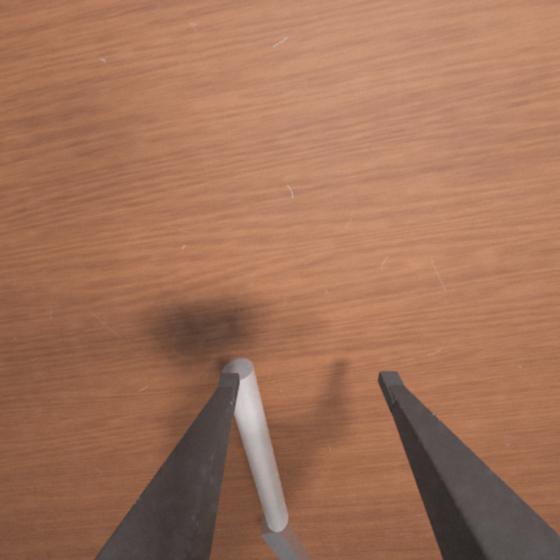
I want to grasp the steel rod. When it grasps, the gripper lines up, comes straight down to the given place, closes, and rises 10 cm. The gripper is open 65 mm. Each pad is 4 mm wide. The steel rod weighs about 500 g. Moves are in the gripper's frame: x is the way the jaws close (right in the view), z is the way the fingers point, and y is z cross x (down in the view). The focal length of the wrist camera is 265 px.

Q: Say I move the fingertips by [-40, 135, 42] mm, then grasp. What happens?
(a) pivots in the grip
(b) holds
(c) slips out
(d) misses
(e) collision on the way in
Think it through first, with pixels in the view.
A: Open fingertips: [213, 460] and [291, 460]
Their height above the table: 8 mm
Way in: clear.
The fingers overlap it by 13 mm from their tips.
Width at the pads: 20 mm
Once gripped, the pads press on it head-on.
Weight: about 500 g
Center of mass: [261, 457], 8 mm horizontally from the middle of where it's gripped
The pads can hold that.
Answer: b

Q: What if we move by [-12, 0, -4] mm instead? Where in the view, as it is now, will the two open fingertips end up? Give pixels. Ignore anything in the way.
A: [212, 384] and [353, 382]

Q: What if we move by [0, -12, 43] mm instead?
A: [248, 308] and [357, 306]

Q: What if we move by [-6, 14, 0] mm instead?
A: [231, 399] and [362, 398]

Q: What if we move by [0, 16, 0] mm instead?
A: [242, 401] and [373, 400]
